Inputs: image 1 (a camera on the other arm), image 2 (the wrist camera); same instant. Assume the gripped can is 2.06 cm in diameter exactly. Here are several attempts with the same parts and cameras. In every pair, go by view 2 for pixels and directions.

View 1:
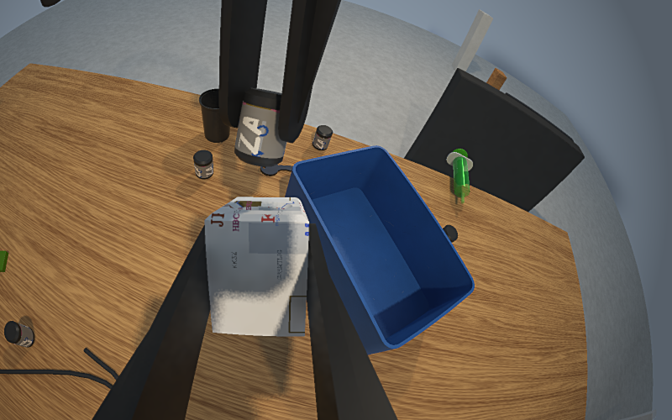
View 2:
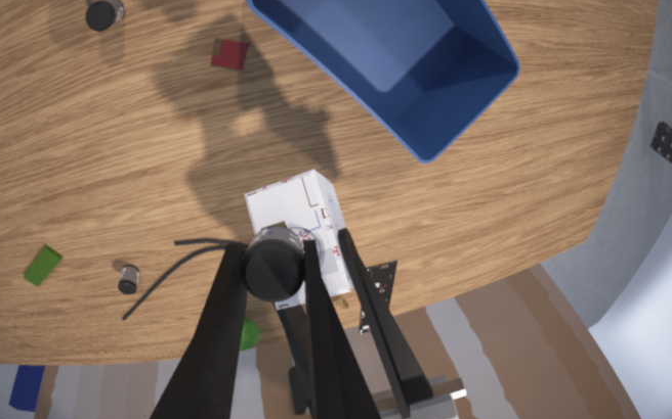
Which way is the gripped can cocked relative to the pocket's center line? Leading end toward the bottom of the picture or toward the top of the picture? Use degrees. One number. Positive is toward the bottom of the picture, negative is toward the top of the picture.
-15
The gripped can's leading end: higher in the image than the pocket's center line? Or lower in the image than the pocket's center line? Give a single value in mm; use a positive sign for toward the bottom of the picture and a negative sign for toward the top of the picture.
-2.2
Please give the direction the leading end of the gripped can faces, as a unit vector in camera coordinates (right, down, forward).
[0.00, -0.10, 0.99]

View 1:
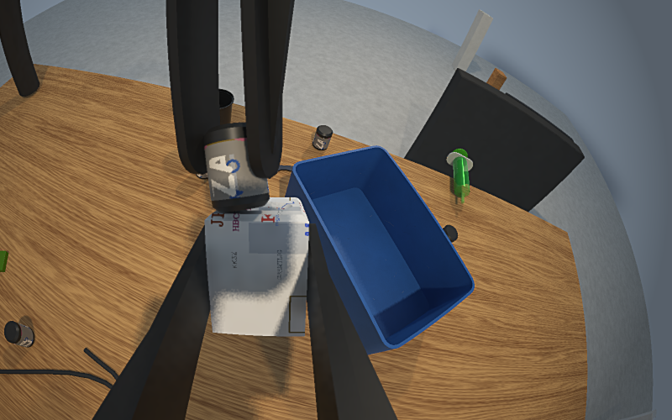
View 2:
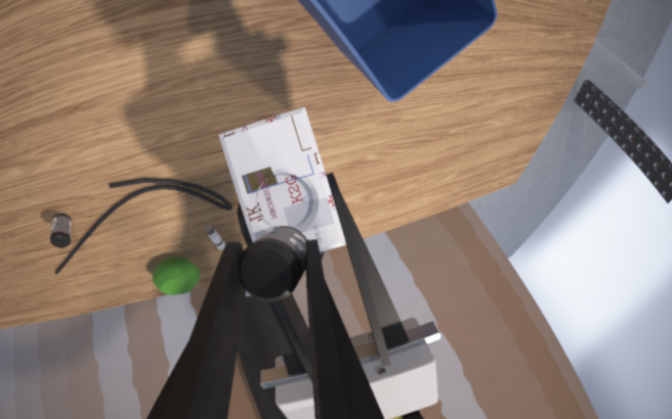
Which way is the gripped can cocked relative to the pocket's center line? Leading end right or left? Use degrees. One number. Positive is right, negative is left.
9
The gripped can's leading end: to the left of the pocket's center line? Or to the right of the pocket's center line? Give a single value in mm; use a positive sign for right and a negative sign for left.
0.7
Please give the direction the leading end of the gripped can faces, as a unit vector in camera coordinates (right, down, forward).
[0.19, -0.09, 0.98]

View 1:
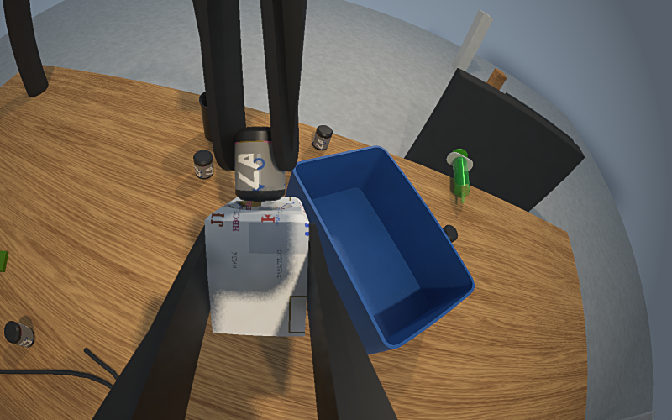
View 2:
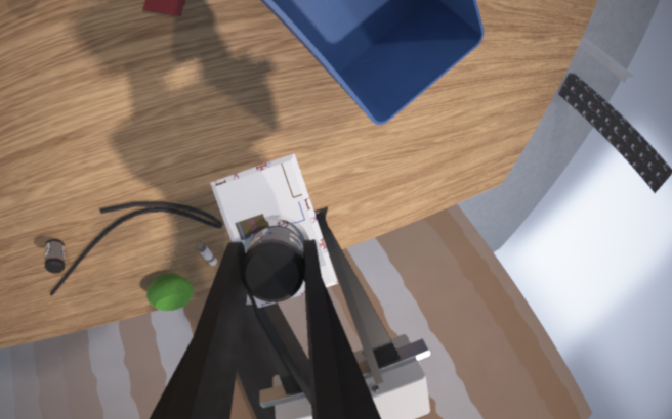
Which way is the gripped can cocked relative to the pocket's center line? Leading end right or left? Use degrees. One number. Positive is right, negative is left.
0
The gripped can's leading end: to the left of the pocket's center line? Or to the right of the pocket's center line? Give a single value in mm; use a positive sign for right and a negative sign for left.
0.0
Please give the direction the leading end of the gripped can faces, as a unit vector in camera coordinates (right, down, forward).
[0.00, -0.11, 0.99]

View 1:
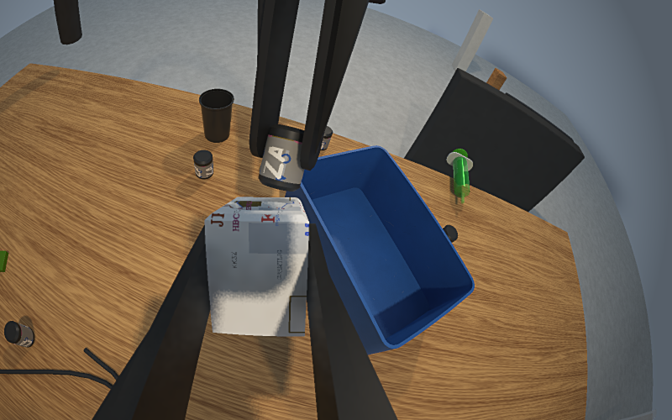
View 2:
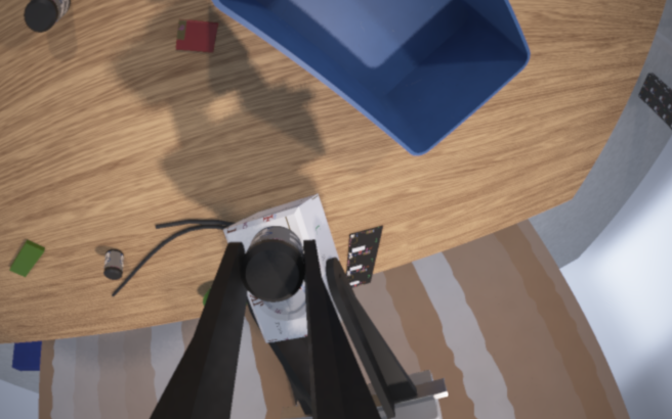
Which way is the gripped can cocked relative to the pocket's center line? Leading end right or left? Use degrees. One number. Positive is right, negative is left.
-14
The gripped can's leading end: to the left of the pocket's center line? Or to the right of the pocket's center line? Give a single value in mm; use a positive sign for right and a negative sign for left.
-0.1
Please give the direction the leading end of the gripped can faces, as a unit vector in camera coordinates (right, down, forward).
[0.00, -0.10, 0.99]

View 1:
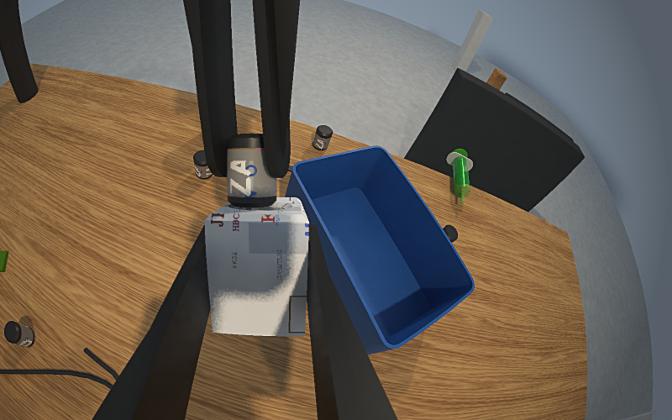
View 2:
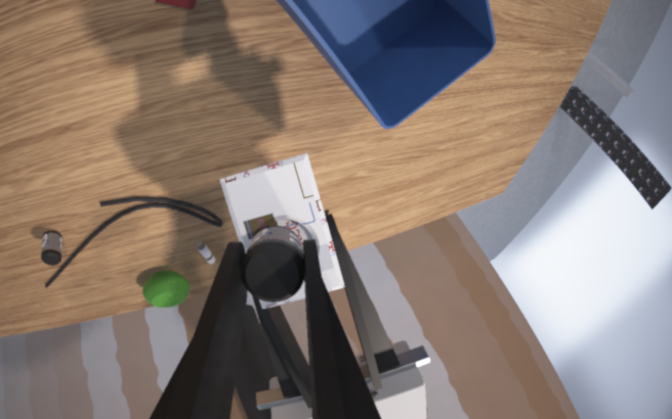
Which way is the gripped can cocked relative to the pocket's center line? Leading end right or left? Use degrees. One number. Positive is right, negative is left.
0
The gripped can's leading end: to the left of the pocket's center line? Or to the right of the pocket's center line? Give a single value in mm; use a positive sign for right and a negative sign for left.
-3.4
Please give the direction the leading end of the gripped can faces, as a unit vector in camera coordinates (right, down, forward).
[0.00, -0.10, 0.99]
